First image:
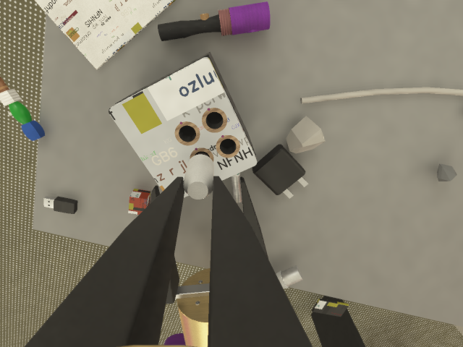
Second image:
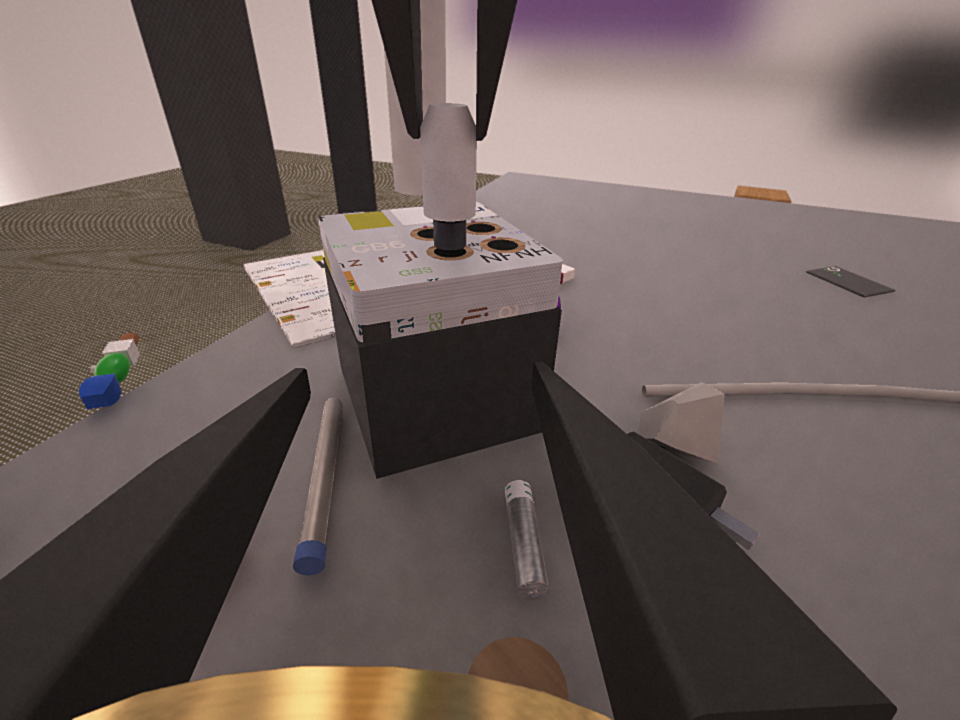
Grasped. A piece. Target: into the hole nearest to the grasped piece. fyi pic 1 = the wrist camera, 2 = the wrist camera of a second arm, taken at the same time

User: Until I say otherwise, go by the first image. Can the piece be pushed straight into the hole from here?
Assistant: Yes. It's lined up and straight, so push it straight in.
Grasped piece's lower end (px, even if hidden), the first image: (201, 159)
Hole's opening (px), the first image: (201, 158)
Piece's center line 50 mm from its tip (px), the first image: (197, 190)
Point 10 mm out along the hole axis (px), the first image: (201, 164)
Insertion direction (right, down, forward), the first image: [-0.05, -0.43, 0.90]
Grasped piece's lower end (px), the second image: (450, 249)
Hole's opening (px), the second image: (450, 251)
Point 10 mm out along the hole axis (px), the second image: (449, 226)
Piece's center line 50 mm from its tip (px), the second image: (448, 106)
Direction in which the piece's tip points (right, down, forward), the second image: [-0.02, 0.84, 0.54]
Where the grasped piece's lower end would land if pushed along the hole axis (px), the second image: (450, 251)
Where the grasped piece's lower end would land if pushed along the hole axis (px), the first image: (201, 158)

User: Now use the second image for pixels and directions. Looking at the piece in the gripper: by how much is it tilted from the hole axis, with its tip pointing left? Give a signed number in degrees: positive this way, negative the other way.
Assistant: 0

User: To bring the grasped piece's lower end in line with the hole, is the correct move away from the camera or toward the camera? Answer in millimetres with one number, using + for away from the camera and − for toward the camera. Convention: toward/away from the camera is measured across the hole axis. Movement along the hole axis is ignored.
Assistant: 0.0
